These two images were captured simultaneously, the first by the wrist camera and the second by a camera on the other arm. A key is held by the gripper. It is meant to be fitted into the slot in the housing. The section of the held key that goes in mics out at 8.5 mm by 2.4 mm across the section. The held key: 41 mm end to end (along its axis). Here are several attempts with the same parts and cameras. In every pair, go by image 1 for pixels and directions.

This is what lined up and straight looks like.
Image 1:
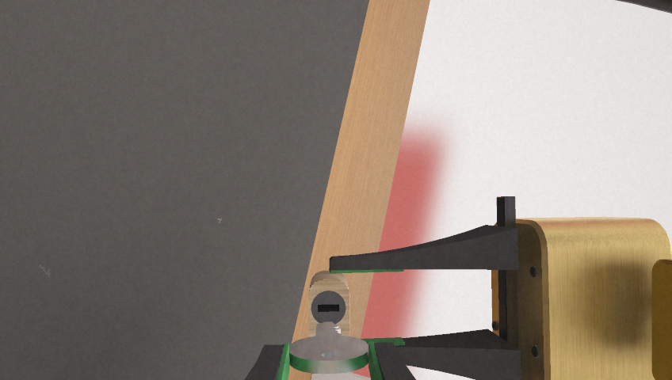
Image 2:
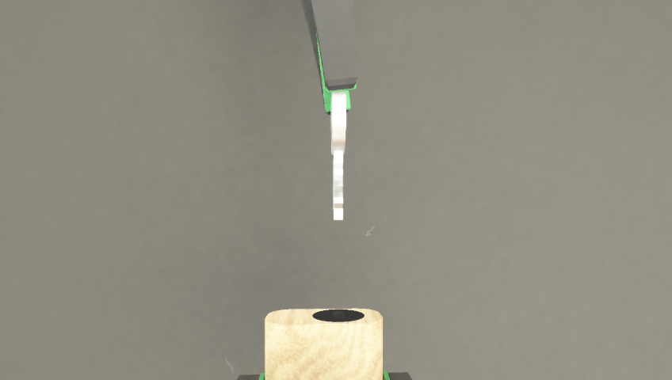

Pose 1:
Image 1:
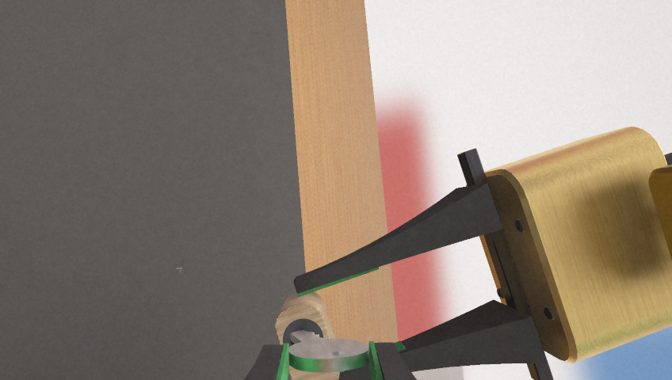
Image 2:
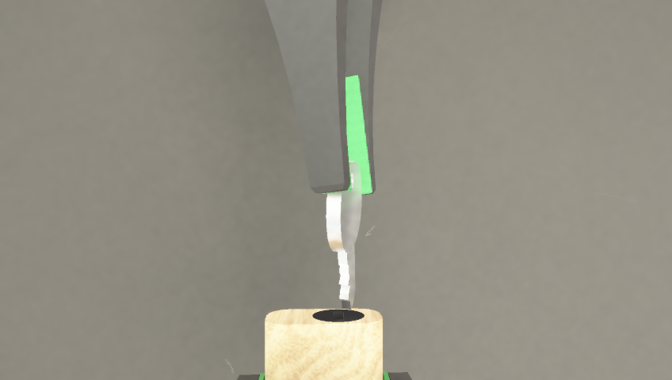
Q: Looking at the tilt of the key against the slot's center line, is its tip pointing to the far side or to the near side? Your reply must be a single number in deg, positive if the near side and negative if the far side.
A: -8

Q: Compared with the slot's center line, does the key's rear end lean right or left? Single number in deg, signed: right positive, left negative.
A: 18

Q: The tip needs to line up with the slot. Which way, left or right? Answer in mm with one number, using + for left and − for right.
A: -1.4

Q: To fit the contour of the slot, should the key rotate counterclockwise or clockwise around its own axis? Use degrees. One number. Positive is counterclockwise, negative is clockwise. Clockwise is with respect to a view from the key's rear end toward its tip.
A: 17

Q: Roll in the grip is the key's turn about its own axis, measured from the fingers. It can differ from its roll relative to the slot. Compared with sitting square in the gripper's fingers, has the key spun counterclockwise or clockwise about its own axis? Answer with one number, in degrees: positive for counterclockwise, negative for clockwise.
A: 1

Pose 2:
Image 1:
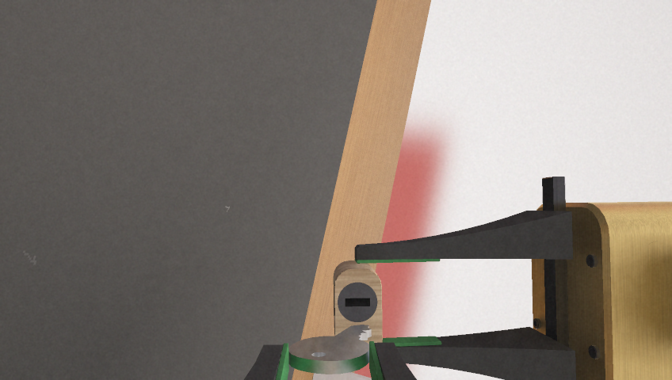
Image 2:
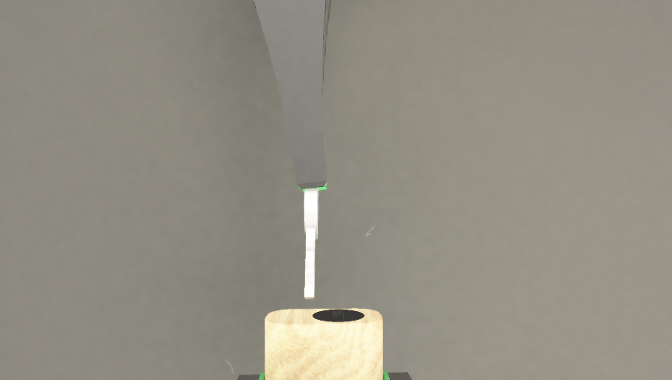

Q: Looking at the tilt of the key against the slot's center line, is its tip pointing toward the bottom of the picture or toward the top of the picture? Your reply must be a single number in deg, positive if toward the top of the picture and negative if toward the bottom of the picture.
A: -1

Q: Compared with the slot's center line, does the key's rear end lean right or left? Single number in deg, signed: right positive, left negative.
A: -25

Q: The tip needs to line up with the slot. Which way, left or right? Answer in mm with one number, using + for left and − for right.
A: 2.5

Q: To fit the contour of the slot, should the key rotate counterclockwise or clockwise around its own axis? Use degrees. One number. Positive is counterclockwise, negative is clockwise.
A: 0

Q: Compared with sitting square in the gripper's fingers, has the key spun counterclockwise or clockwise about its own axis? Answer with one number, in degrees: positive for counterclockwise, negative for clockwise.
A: 0

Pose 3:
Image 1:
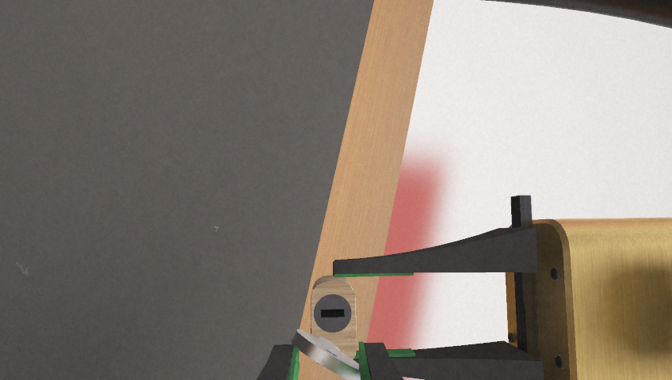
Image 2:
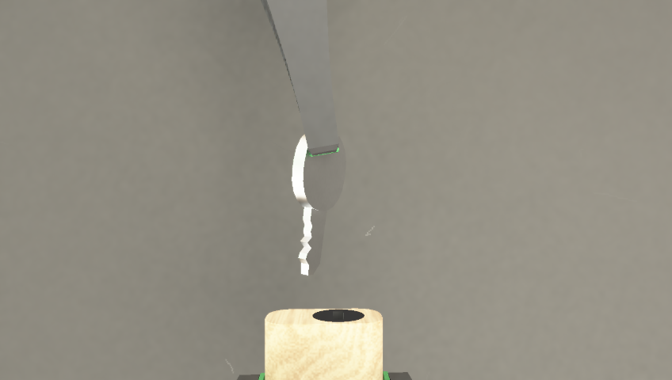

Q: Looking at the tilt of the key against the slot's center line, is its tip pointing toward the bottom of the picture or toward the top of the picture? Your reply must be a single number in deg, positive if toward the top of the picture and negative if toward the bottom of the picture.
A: -8

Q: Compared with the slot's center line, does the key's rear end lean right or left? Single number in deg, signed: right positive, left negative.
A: 0

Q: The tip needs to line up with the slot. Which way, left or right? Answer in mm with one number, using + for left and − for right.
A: -1.8

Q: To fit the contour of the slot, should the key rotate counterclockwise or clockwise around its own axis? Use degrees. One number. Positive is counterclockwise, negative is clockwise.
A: 31

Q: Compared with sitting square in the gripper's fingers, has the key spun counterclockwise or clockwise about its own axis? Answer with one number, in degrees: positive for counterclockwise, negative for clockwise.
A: -31

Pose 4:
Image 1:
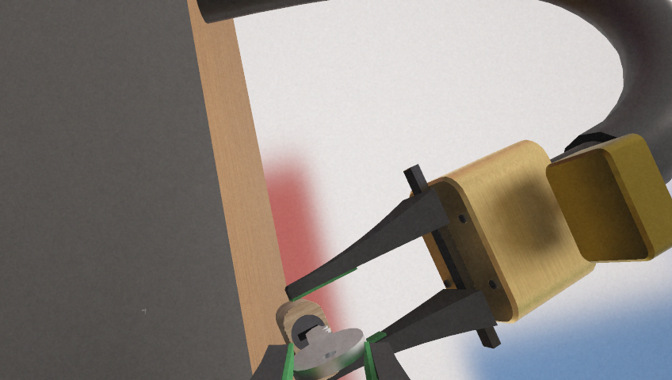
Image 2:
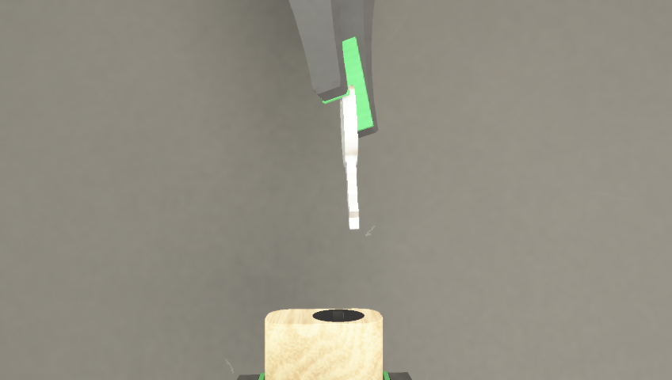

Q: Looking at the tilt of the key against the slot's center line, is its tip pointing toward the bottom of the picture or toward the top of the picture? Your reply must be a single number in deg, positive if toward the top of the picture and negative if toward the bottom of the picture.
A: 6

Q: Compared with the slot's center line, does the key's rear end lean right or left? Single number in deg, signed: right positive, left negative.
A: -6

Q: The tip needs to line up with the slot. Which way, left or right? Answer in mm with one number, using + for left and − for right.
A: -1.9

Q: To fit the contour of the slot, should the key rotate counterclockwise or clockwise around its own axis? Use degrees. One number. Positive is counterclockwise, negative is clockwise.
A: 1

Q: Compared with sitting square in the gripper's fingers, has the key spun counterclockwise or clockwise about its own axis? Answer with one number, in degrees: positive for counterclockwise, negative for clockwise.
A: 23

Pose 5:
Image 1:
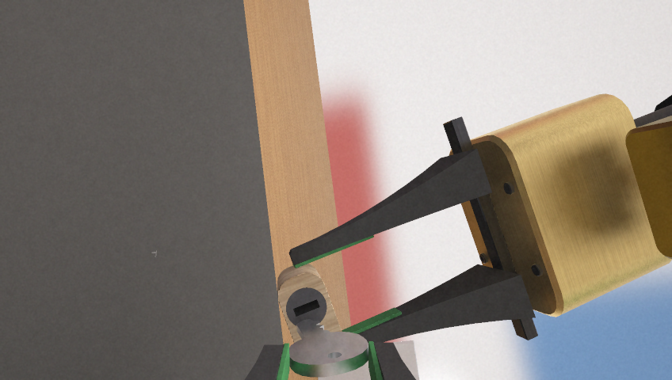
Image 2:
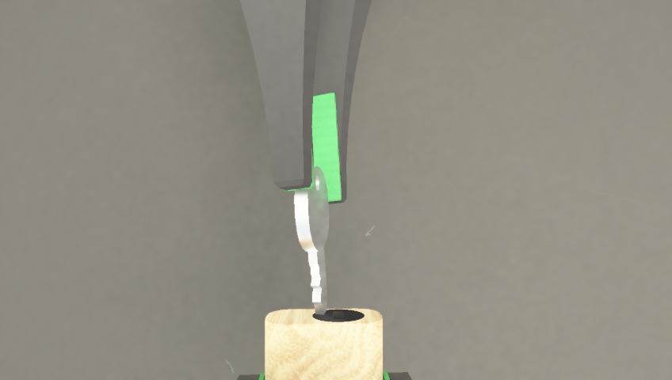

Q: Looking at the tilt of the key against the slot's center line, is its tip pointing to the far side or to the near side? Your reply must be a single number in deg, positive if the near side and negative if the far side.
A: 3

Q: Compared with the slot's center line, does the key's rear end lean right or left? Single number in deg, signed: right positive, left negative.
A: 8

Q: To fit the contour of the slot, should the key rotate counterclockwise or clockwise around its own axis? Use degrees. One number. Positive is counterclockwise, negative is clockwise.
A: 13

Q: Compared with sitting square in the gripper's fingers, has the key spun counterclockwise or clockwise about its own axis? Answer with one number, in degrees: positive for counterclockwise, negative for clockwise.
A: 6
